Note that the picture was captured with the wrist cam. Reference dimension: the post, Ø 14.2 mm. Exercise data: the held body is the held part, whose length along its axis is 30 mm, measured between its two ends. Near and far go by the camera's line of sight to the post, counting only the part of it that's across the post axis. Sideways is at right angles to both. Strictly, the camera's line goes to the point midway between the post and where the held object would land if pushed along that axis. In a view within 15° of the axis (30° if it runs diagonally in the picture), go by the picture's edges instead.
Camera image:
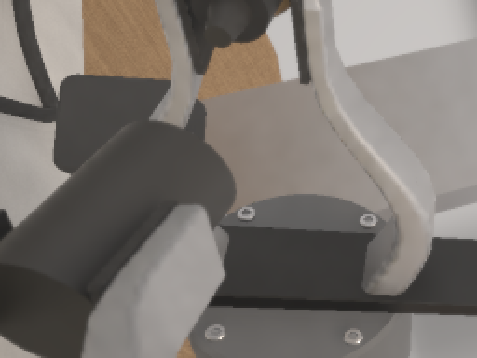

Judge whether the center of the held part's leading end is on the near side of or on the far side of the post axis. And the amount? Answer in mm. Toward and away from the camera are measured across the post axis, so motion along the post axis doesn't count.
3.8 mm to the far side

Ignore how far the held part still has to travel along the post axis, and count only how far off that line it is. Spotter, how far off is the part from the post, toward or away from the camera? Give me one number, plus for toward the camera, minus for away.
-3.8 mm

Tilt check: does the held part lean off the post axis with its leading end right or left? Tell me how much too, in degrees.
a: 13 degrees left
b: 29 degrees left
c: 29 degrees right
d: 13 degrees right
d
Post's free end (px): (217, 37)
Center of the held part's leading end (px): (177, 170)
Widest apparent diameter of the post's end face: 29 px
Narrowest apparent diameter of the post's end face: 20 px
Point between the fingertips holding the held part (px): (101, 241)
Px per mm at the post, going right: 6.8
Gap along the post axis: 28.7 mm
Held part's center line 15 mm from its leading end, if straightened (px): (143, 244)
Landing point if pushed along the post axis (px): (226, 61)
